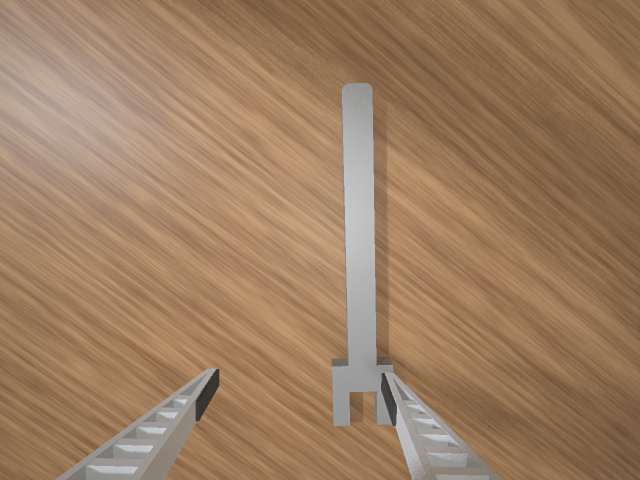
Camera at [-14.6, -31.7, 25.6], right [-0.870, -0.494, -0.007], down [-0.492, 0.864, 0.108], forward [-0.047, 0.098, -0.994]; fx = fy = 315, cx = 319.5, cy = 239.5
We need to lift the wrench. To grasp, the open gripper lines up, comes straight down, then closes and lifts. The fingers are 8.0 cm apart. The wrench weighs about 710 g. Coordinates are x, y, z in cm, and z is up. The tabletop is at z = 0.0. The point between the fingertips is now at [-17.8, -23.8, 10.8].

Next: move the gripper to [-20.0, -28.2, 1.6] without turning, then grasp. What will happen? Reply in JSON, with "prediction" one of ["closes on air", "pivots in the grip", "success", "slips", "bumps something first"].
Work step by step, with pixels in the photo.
Open fingertips: [309, 279] and [412, 281]
Their height above the table: 1.6 cm
Way in: clear.
Between the pads: nothing. They close 0.3 cm short of it.
Answer: {"prediction": "closes on air"}
